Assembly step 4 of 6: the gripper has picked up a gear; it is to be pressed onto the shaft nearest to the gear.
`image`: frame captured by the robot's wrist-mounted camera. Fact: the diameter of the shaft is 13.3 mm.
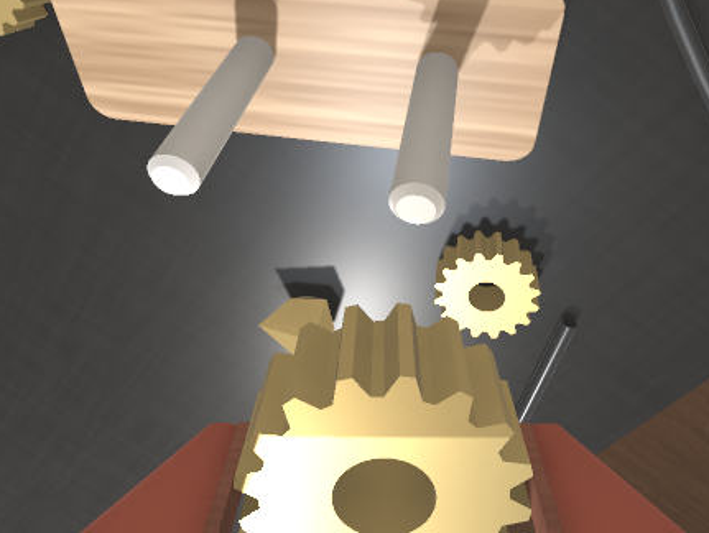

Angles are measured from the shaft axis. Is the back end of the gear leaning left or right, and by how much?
Right, 7°
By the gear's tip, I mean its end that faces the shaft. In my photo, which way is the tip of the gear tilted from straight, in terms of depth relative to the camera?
Away from the camera
